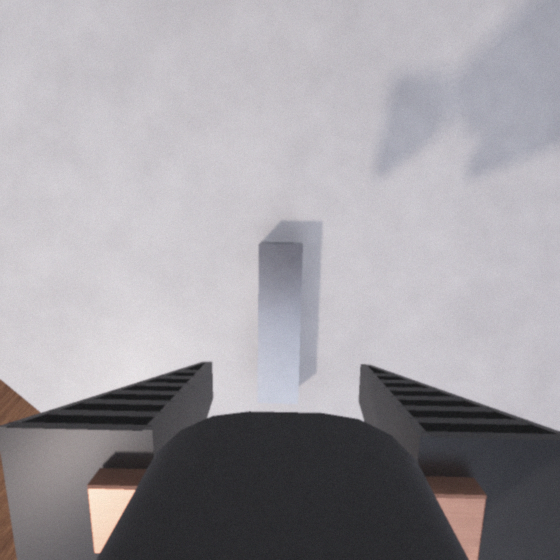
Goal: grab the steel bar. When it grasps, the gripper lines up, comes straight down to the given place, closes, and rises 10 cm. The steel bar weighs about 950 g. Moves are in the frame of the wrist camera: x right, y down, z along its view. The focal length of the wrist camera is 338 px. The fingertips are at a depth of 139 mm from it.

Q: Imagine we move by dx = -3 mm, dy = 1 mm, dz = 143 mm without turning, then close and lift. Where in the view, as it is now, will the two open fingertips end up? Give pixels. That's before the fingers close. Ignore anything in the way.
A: [243, 330] and [315, 332]

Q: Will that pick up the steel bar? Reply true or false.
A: true

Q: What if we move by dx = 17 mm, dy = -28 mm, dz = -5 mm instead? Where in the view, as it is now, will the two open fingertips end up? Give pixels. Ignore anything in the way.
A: [254, 314] and [406, 316]
